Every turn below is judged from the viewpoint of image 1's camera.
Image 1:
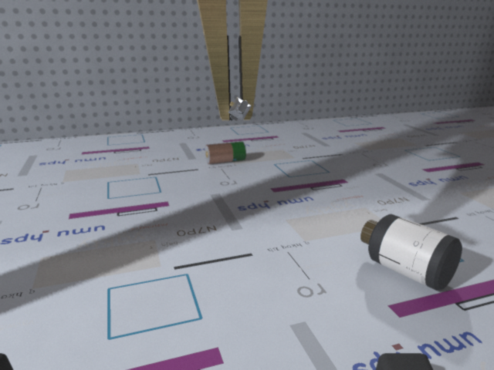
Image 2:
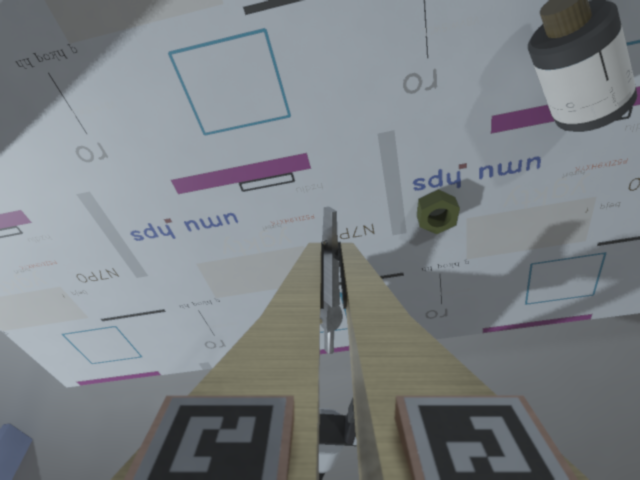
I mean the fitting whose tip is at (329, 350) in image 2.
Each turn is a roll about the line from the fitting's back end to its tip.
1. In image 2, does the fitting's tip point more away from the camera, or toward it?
away
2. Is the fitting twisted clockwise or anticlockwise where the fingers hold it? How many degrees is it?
32° clockwise
